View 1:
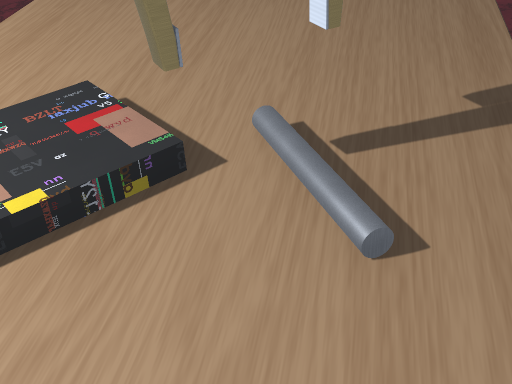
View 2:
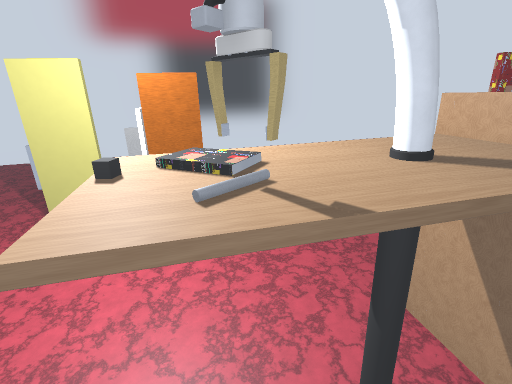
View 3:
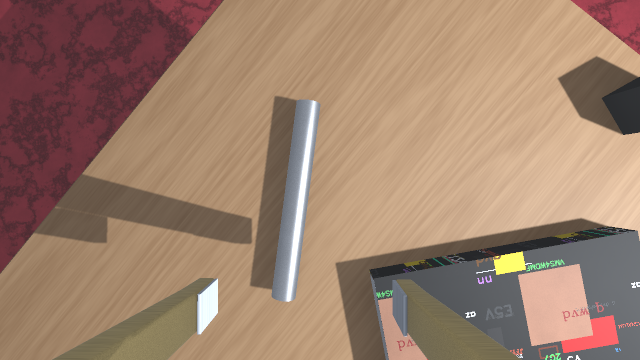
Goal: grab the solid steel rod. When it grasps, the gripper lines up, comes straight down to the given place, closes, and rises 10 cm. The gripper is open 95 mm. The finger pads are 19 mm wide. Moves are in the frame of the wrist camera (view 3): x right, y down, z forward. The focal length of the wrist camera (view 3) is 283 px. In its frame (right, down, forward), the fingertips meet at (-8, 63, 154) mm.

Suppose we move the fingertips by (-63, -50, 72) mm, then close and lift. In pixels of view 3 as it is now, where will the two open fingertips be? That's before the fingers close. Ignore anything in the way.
(172, 197) and (290, 197)

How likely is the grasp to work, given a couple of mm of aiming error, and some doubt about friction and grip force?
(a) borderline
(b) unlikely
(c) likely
b

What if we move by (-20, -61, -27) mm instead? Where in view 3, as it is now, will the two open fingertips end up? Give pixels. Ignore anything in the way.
(153, 185) and (363, 186)

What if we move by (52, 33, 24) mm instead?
(313, 332) and (465, 333)

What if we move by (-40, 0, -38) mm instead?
(89, 332) and (319, 334)

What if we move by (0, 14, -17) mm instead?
(205, 339) and (401, 341)
